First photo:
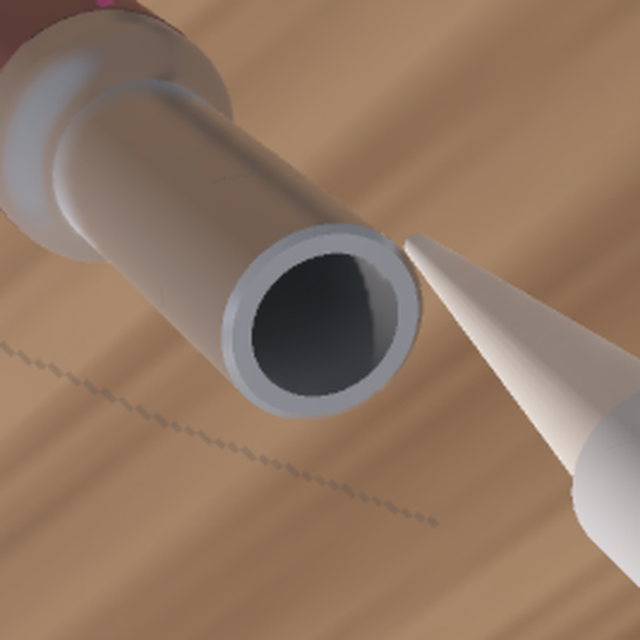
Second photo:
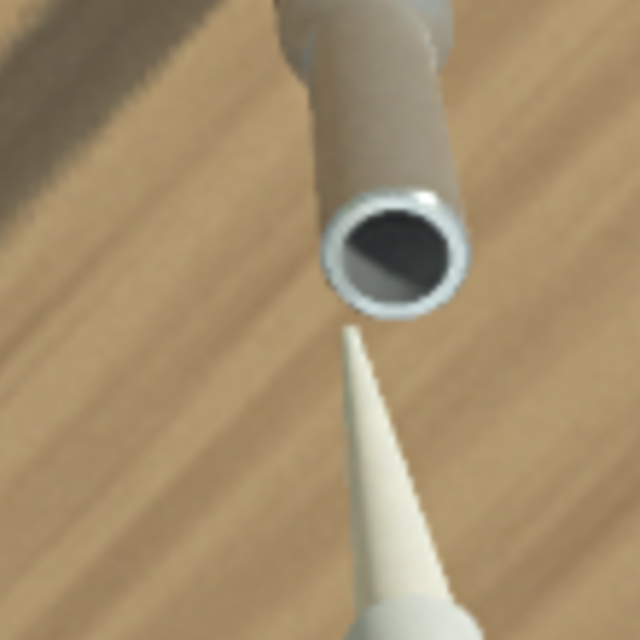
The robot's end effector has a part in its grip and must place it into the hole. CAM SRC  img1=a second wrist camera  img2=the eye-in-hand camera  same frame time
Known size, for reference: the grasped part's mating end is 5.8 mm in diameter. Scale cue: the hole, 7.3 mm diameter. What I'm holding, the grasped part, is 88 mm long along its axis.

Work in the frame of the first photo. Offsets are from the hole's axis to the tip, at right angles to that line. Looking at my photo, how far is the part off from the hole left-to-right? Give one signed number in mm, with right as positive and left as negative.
+3.1 mm
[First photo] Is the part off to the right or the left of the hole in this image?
The right
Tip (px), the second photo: (349, 334)
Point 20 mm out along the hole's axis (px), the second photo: (420, 448)
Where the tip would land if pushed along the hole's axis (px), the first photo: (400, 232)
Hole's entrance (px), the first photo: (325, 325)
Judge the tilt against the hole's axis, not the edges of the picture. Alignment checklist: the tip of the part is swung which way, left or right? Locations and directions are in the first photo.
right
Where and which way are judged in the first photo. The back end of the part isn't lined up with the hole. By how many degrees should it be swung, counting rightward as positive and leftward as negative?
+4°
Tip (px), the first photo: (416, 244)
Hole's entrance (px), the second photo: (395, 257)
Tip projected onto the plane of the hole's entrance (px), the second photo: (347, 317)
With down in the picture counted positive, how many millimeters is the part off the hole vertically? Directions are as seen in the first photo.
-4.6 mm
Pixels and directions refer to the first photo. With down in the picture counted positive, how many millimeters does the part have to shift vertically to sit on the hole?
4.6 mm
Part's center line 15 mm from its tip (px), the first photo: (532, 348)
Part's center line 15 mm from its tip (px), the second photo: (377, 479)
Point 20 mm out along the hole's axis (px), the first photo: (497, 473)
